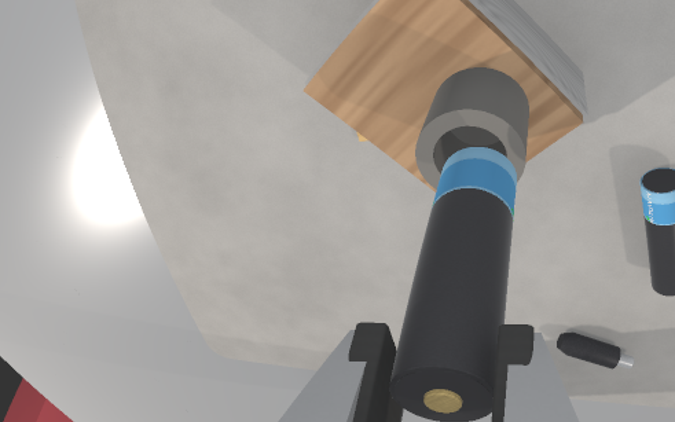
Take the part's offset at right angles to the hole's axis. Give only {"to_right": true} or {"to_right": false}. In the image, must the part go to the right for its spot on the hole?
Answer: {"to_right": false}
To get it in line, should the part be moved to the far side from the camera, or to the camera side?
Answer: To the far side from the camera, 1.5 mm.
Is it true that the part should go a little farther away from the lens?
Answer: Yes
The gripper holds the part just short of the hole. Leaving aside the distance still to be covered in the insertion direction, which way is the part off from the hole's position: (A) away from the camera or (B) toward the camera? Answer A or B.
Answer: B
